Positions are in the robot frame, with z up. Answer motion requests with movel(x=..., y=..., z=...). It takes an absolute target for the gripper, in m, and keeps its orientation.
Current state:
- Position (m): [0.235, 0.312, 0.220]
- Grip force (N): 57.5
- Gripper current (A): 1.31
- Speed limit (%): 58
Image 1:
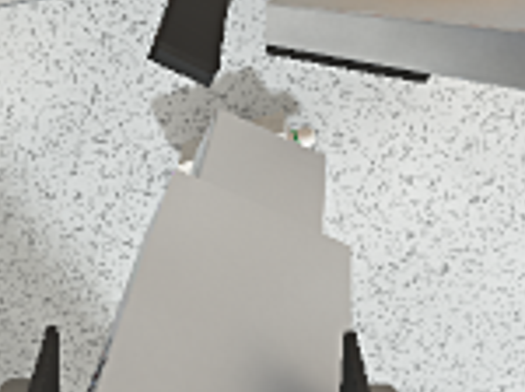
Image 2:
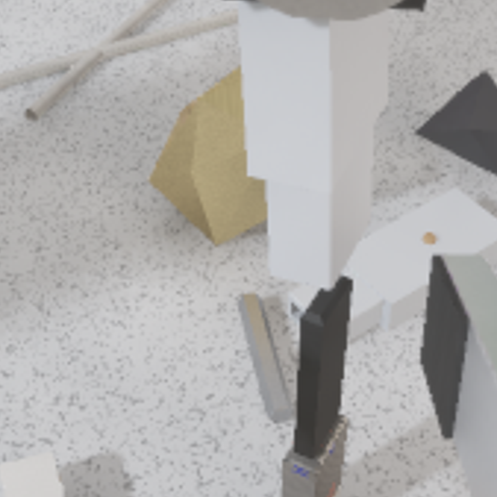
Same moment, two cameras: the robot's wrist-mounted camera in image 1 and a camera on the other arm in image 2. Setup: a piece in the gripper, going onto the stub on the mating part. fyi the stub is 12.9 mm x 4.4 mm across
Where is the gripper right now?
[0.235, 0.312, 0.220]
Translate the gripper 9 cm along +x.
movel(x=0.325, y=0.312, z=0.220)
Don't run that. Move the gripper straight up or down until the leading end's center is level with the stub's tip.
movel(x=0.235, y=0.312, z=0.195)
